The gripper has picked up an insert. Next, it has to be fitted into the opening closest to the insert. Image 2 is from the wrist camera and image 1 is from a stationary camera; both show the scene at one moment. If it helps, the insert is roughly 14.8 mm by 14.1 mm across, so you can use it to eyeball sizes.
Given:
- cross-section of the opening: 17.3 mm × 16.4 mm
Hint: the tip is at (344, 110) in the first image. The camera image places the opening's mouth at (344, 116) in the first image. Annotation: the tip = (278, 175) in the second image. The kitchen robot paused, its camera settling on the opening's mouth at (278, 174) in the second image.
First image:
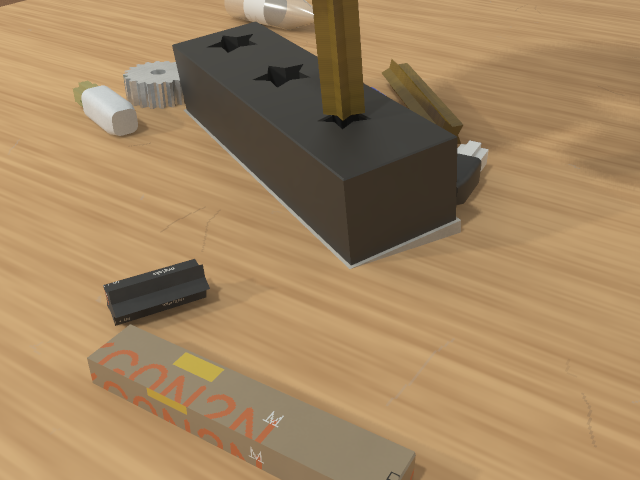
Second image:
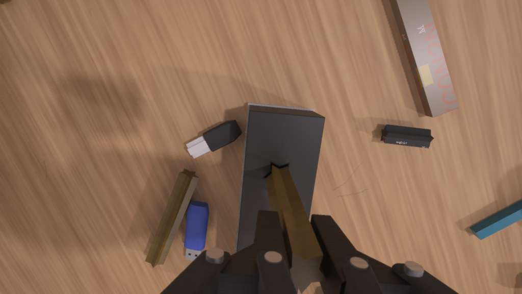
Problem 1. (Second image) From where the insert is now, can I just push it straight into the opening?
Yes. It's lined up and straight, so guide it straight in.
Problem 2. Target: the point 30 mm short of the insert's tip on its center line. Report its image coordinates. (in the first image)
(337, 27)
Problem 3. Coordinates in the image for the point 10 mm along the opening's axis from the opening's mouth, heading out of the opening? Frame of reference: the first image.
(342, 89)
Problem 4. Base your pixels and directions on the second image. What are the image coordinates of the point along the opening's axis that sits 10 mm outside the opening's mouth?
(279, 180)
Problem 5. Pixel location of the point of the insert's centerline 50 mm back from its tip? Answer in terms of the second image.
(289, 217)
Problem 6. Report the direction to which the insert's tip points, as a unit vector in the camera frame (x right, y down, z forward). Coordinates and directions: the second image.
[-0.02, -0.25, 0.97]
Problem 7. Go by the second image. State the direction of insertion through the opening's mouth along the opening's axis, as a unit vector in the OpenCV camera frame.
[-0.02, -0.24, 0.97]
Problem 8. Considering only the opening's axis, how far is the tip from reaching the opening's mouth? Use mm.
2 mm
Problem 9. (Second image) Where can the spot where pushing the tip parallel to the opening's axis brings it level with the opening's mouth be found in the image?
(278, 174)
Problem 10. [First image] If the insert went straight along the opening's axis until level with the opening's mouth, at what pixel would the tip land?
(345, 116)
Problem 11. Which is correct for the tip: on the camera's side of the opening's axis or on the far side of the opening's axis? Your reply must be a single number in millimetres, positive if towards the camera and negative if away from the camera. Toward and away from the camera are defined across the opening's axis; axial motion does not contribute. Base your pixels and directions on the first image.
0
